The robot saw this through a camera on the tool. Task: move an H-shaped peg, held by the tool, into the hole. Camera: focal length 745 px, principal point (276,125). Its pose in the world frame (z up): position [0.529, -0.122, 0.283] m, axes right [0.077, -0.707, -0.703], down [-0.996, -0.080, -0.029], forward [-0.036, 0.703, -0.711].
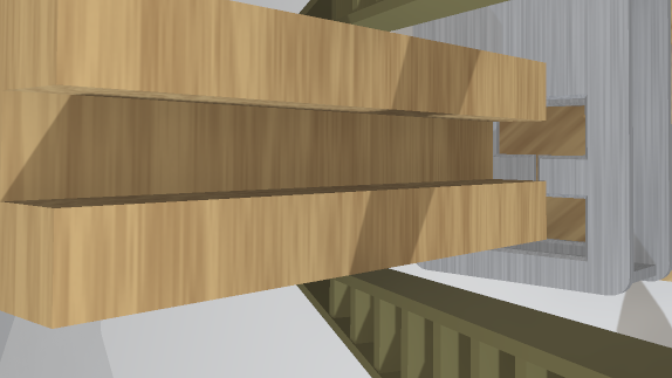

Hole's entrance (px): (509,174)
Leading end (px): (467,150)
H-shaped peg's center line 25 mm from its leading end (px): (409,149)
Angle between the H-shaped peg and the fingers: 66°
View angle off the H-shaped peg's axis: 30°
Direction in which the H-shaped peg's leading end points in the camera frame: [0.70, 0.03, 0.71]
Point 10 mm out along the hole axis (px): (492,175)
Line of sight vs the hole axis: 27°
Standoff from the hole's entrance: 36 mm
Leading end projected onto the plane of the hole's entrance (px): (533,150)

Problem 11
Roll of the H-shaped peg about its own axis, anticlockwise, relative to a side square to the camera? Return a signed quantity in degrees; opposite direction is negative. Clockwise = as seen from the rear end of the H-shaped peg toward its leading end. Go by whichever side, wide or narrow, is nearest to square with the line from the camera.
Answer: 0

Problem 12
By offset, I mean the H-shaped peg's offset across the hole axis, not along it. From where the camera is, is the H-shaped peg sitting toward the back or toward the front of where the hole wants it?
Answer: front

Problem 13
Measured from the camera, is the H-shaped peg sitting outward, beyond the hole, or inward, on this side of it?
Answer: Inward

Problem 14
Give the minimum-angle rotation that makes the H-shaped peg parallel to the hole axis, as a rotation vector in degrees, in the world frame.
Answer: [0, 0, 0]

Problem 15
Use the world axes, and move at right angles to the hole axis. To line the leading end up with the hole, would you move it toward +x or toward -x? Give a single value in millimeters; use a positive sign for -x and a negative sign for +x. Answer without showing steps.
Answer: 8

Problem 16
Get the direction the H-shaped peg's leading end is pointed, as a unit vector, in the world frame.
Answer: [0.00, 0.00, -1.00]

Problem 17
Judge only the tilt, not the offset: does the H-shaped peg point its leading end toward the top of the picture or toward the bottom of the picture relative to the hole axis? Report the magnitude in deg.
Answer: 0°

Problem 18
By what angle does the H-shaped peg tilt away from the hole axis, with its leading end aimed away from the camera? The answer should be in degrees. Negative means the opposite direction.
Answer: 0

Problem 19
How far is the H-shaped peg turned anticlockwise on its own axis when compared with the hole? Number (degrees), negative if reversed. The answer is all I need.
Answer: 0

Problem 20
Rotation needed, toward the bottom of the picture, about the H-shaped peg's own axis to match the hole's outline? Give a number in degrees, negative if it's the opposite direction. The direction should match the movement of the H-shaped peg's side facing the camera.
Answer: 0
